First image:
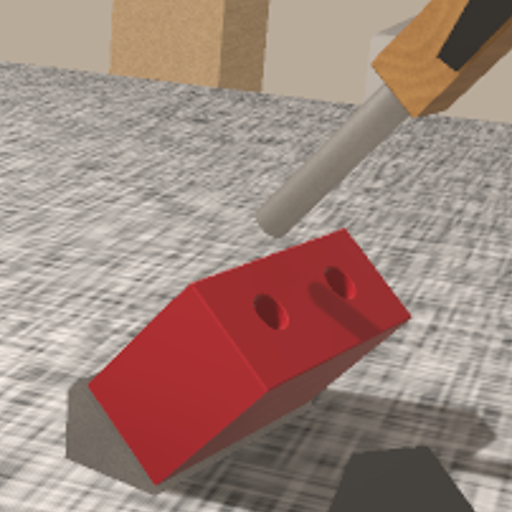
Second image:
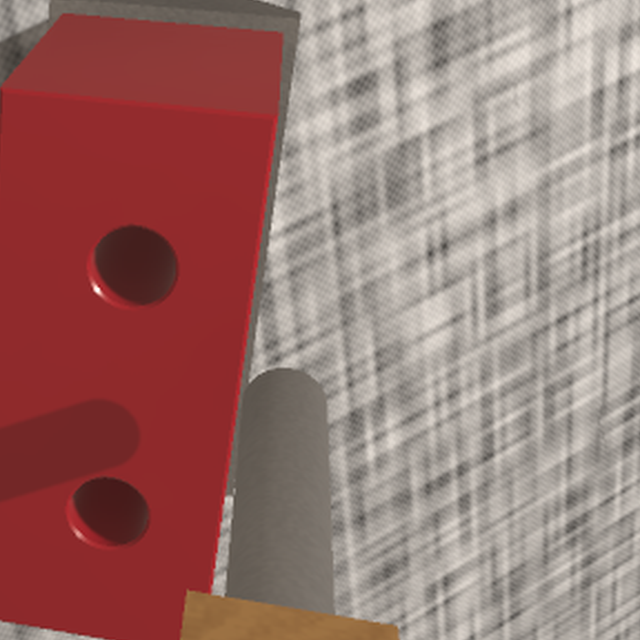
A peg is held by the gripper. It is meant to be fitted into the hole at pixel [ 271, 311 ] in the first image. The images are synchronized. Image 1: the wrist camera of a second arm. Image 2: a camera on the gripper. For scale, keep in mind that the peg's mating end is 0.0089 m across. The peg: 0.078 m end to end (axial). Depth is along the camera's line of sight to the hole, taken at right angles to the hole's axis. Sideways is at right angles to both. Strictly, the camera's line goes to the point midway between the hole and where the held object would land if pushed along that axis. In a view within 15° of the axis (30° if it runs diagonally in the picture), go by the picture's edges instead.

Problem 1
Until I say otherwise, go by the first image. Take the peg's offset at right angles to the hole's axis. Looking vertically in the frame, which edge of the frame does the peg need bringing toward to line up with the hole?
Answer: The bottom edge

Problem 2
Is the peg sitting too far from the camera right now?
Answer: Yes

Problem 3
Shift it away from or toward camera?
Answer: Toward

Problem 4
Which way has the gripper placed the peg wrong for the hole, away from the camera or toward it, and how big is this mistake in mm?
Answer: Away from the camera, 14 mm.
